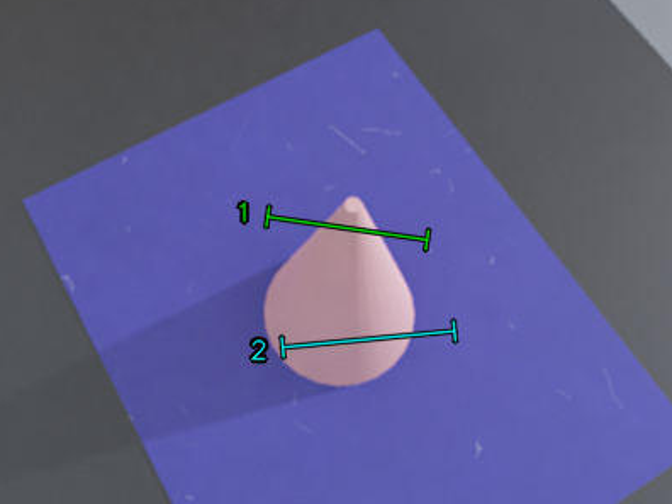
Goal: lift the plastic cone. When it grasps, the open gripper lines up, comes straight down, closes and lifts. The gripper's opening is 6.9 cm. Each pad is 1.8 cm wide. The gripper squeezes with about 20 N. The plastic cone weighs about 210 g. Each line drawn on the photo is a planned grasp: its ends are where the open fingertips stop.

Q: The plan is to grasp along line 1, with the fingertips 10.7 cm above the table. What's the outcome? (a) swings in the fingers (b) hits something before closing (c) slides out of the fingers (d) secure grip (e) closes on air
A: d
